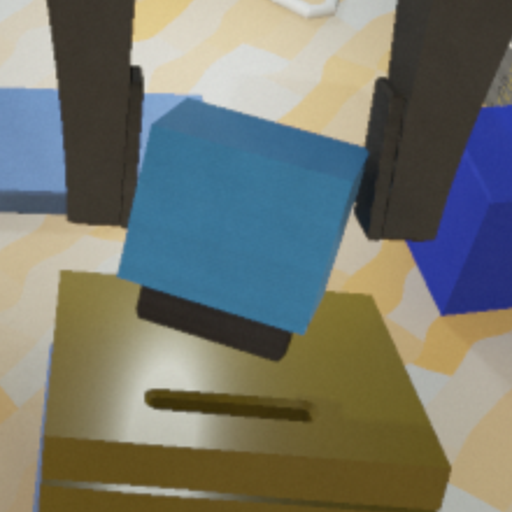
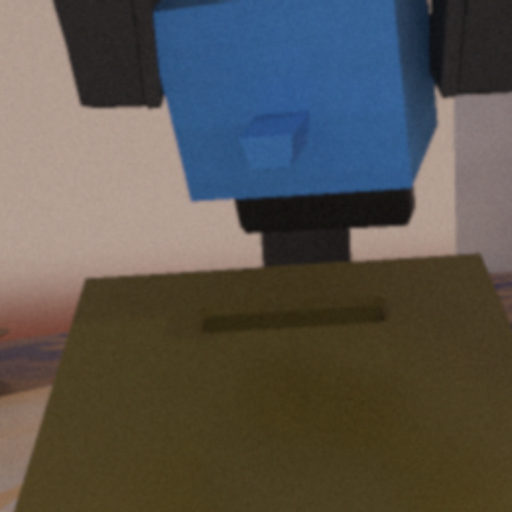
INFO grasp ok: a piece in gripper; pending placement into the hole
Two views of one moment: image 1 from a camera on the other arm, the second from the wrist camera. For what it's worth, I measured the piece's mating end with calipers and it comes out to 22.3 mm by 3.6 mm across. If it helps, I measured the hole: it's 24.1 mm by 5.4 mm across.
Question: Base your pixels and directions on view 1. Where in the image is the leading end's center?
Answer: [209, 336]
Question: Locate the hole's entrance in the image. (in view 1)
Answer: [232, 404]
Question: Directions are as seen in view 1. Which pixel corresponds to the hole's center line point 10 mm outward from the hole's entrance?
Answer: [241, 343]
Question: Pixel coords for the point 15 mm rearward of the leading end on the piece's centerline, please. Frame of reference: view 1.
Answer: [237, 236]
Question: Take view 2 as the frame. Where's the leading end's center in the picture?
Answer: [327, 224]
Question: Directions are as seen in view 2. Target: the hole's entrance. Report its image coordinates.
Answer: [292, 313]
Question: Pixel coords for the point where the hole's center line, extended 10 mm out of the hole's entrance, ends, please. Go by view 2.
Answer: [288, 243]
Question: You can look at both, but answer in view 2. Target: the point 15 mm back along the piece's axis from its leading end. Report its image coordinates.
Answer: [308, 103]
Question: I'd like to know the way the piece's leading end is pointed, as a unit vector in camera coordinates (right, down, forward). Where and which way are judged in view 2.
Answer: [0.18, 0.78, 0.60]
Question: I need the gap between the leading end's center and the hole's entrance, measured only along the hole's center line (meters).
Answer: 0.0114
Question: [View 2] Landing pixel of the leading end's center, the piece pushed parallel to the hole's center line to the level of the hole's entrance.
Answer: [329, 305]
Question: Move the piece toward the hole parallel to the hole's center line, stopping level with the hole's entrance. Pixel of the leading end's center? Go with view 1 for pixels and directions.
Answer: [199, 407]
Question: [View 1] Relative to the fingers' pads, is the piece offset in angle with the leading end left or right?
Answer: left
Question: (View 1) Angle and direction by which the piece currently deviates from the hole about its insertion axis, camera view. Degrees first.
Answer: 17° clockwise
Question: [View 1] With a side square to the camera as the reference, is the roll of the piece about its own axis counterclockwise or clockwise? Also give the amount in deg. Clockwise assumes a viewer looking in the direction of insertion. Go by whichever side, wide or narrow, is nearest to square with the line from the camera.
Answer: 7° clockwise
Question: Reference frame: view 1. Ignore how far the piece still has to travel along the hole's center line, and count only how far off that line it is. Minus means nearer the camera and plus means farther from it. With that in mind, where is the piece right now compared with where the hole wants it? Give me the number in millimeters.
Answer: -2.4 mm
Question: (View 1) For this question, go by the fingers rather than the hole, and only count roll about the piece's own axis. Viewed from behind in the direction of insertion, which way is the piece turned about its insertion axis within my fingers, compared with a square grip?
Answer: Clockwise
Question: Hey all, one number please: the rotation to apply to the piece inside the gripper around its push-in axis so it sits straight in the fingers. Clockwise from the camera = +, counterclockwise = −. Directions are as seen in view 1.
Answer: -17°
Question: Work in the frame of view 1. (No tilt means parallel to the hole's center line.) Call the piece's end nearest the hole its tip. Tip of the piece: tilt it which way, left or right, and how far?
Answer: 7° to the right
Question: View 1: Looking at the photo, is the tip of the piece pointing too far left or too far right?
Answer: It's pointing too far left.
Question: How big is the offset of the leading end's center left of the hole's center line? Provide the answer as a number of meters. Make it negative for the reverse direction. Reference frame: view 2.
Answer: -0.0050
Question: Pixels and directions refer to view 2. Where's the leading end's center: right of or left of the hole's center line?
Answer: right
